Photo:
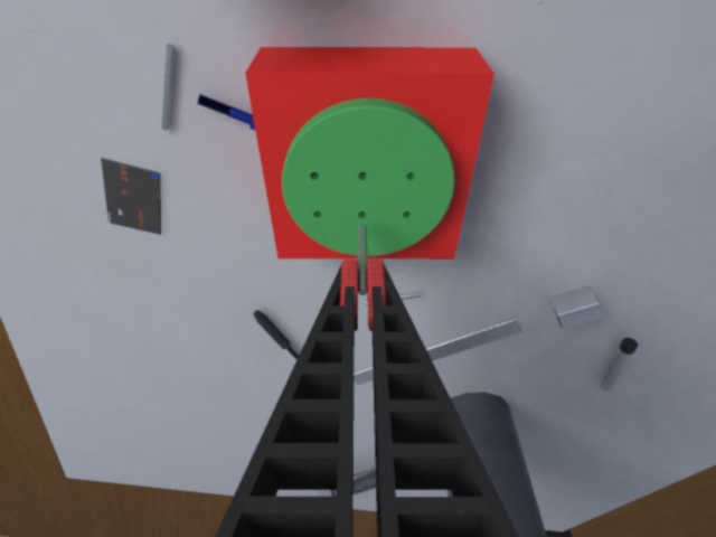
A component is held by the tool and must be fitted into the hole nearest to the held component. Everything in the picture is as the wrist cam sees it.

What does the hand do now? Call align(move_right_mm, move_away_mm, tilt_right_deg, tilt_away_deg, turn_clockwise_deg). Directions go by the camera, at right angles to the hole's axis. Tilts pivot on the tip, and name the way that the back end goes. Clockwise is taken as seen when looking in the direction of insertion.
align(0.0, 0.0, 0, 0, 0)

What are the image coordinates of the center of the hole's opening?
[362, 214]

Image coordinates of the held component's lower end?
[362, 226]

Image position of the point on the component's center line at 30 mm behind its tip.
[362, 275]

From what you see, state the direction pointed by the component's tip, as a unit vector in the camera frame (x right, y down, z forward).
[0.00, -0.69, 0.73]

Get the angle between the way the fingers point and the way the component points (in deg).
0°

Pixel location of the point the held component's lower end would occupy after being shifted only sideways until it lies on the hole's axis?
[362, 226]

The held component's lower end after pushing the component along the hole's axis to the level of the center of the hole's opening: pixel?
[362, 214]

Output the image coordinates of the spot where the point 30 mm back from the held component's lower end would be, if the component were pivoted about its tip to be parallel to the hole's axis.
[363, 275]
